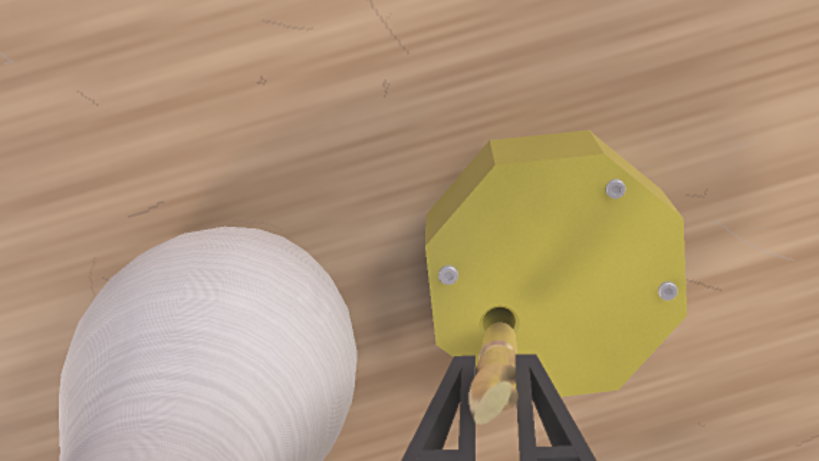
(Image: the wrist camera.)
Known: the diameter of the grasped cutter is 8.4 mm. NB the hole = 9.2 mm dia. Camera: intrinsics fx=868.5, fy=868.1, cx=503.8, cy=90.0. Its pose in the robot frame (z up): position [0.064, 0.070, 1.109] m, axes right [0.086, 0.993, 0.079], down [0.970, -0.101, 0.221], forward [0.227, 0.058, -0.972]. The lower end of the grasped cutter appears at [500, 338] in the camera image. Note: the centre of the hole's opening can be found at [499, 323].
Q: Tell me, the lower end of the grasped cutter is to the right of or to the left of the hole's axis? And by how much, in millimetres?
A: 0.4 mm left
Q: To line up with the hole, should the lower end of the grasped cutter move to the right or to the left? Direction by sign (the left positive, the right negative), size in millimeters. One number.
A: -0.4
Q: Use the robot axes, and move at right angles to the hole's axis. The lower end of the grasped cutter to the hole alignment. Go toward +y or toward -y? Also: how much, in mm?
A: 0.4 mm +y
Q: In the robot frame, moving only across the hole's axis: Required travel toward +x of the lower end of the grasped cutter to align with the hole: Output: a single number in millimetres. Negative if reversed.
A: +0.5
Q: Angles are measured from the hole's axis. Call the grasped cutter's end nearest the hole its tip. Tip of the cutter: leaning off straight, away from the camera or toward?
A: Away
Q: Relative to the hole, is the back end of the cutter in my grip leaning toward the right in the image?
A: No
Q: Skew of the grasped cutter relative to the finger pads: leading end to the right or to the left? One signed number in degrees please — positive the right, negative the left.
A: +1
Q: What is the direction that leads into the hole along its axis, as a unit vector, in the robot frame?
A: [0.00, 0.00, -1.00]
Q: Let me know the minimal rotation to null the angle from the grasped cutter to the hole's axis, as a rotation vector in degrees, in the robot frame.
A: [-3, 22, 0]
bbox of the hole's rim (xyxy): [482, 308, 515, 338]
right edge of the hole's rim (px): [515, 321]
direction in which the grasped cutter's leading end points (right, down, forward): [0.01, 0.16, 0.99]
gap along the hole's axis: 8.8 mm
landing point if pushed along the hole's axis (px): [497, 322]
